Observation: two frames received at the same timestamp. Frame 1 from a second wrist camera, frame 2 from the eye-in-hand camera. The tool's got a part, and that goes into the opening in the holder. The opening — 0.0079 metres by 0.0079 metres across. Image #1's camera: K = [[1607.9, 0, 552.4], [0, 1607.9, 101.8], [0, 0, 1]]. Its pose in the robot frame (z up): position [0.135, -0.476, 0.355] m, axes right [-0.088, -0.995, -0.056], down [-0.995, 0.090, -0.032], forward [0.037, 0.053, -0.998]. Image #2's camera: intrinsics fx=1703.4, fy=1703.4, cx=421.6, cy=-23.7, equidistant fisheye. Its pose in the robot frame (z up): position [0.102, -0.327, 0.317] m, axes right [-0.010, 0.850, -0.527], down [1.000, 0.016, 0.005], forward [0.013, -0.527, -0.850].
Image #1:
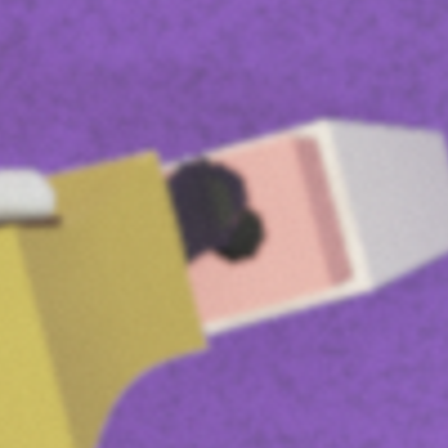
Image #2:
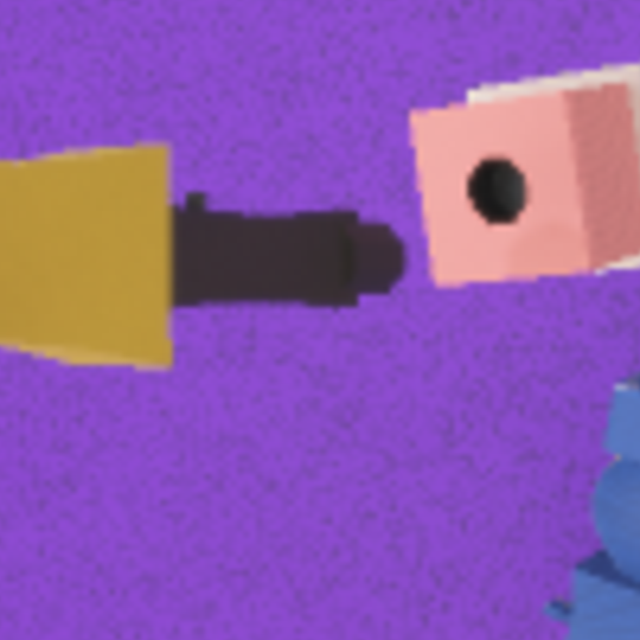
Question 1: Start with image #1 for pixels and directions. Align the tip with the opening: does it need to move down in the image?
Yes

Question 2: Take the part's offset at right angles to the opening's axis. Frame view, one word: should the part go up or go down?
down

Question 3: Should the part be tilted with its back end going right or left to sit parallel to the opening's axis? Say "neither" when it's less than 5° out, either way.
neither

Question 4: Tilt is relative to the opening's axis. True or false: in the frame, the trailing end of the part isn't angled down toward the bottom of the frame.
False

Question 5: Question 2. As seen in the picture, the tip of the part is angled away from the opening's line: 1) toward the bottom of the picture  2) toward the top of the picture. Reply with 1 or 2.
2

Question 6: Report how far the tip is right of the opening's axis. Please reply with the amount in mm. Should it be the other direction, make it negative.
2.8
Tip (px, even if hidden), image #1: [216, 194]
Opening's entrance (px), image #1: [235, 233]
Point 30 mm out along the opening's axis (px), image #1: [168, 246]
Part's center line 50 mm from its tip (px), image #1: [89, 288]
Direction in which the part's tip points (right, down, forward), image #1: [0.02, -0.11, 0.99]
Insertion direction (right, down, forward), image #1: [0.06, 0.03, 1.00]
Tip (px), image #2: [376, 258]
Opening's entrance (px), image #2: [497, 190]
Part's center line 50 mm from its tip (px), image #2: [37, 254]
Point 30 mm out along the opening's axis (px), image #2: [350, 224]
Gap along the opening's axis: 20.1 mm
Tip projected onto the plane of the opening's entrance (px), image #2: [471, 233]
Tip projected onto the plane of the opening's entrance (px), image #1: [257, 190]
